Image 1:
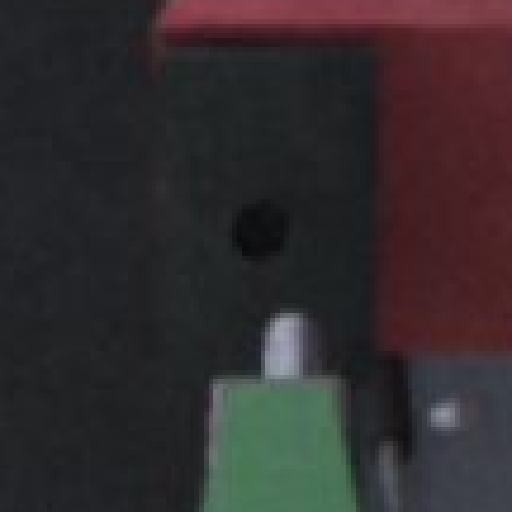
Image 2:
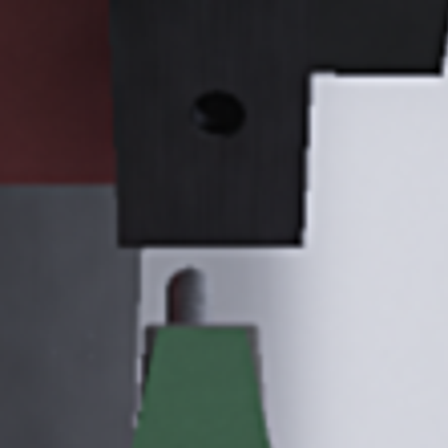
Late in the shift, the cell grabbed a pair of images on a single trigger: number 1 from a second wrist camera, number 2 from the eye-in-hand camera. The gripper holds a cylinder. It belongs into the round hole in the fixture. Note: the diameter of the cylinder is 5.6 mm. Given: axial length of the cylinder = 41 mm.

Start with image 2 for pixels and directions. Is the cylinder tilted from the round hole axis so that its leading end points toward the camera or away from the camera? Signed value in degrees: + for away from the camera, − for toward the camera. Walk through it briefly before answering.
Leading end at [189, 288]
10 mm back along its center line: [189, 330]
If it were straight, that would be at [188, 342]
The difference has a component of 11.7 px toward the camera
At about 6.87 px/mm, that's 11.7 / 6.87 = 1.7 mm
Its back end leans asin(1.7 / 10) = 10° that way, so its leading end points away from the camera
=> 10
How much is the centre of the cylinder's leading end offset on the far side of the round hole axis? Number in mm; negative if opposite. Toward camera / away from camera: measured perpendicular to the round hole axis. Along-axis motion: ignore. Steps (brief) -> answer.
Image 2: leading end at [189, 288], round hole at [217, 115]
Image 1: leading end at [293, 338], round hole at [262, 232]
Let g be the gap along the axis, d the offset away from image 2's camera, and s the offset to the right in image 2
s ≈ -3.3 mm
In image 2 it looks 20.3 mm out along the axis: 0.51 g + 0.86 d + 0.01 s = 20.3
In image 1 it looks 11.0 mm out along the axis: 0.25 g - 0.97 d = 11.0
Solving: g = 41.1 mm, d = -0.7 mm
=> -0.7
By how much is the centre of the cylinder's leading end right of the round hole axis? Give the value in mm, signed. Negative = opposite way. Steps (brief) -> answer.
Leading end at [189, 288], round hole at [217, 115]
Gap along the axis ≈ 41.2 mm
Pushed straight in, it lands at [194, 110]
Its miss has a component of 23.2 px left
Scale that way ≈ 6.99 px/mm
Offset = 23.2 / 6.99 = 3.3 mm
=> -3.3
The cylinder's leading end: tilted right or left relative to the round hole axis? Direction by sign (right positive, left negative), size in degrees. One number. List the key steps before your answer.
Leading end at [189, 288]
10 mm back along its center line: [189, 330]
If it were straight, that would be at [188, 342]
The difference has a component of 0.6 px right
At about 8.84 px/mm, that's 0.6 / 8.84 = 0.1 mm
Its back end leans asin(0.1 / 10) = 1° that way, so its leading end points left
=> -1
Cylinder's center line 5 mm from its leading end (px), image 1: [293, 360]
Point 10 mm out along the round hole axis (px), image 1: [262, 252]
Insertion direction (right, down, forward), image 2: [0.01, -0.58, 0.81]
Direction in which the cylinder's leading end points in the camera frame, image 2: [0.00, -0.43, 0.90]
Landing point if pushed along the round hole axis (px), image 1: [288, 239]
